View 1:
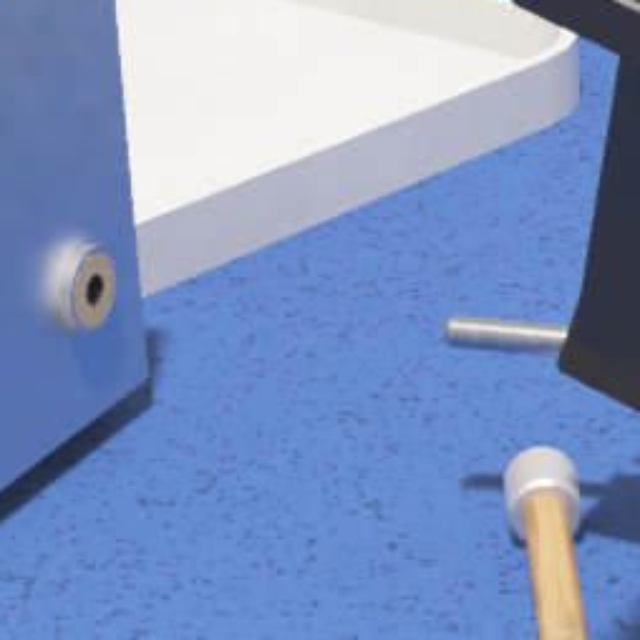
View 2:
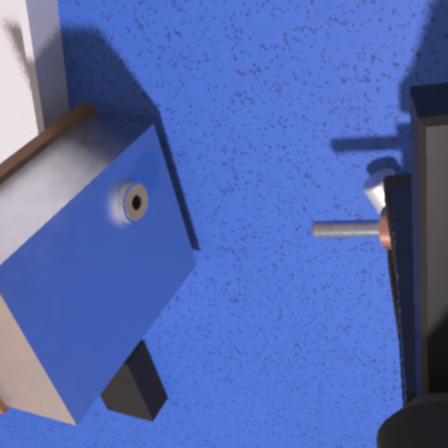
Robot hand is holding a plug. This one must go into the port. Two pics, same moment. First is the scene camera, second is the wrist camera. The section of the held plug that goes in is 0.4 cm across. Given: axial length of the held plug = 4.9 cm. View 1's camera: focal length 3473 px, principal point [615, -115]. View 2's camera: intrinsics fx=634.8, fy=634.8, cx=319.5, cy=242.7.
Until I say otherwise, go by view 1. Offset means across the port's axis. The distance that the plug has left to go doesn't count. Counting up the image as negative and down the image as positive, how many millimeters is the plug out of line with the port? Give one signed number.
-1.0 mm

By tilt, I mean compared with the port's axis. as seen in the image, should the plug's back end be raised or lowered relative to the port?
it should be lowered.

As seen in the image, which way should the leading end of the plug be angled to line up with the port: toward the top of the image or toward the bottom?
top

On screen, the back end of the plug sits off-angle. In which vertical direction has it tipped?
Up

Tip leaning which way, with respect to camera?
Toward the camera.
